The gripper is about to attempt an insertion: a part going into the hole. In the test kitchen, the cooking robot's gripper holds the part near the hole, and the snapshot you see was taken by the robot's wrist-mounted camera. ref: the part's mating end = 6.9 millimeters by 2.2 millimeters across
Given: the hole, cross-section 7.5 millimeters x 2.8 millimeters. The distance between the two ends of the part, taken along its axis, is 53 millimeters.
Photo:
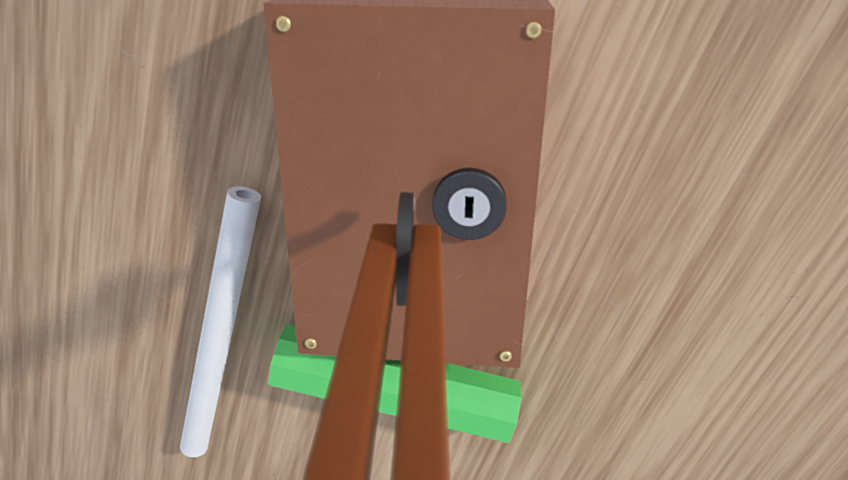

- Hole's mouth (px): [469, 207]
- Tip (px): [410, 200]
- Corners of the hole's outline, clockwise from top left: [465, 196], [474, 196], [473, 218], [464, 218]
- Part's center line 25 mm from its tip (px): [407, 228]
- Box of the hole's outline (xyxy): [464, 196, 474, 218]
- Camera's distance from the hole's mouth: 19.8 cm
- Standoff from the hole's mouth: 8.5 mm
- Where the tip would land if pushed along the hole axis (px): [413, 190]

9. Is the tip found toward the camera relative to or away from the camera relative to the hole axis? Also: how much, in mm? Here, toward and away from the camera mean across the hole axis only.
Toward, 2.7 mm

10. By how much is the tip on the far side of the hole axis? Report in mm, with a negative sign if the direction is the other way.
-2.7

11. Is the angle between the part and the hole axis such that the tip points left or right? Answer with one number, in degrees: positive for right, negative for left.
-4

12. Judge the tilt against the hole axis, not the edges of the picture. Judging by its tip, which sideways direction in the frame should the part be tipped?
Right

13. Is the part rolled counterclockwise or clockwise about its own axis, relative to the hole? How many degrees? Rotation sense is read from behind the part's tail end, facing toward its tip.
0°

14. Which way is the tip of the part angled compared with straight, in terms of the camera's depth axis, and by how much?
Away from the camera, 7°

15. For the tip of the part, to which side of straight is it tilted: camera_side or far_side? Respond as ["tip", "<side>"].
["tip", "far_side"]
